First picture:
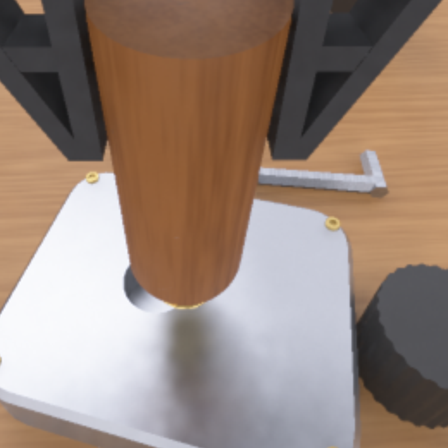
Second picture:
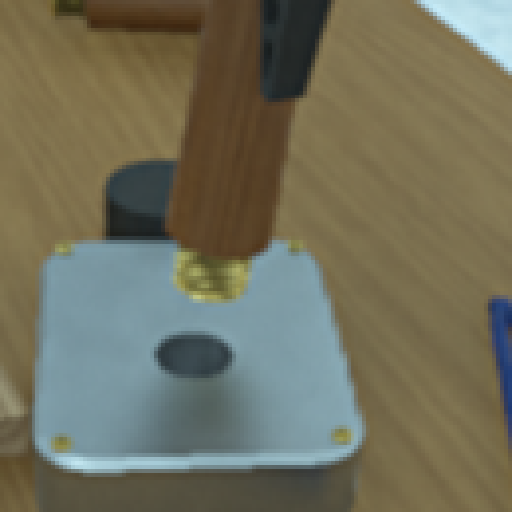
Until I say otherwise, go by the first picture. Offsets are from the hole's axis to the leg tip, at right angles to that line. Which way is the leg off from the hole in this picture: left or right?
right

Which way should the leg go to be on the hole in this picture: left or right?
left

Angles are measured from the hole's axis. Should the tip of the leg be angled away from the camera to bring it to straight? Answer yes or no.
no

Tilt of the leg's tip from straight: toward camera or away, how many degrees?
Away, 7.5°

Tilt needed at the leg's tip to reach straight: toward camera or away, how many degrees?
Toward, 7.5°

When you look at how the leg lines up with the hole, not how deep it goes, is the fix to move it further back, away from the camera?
Yes
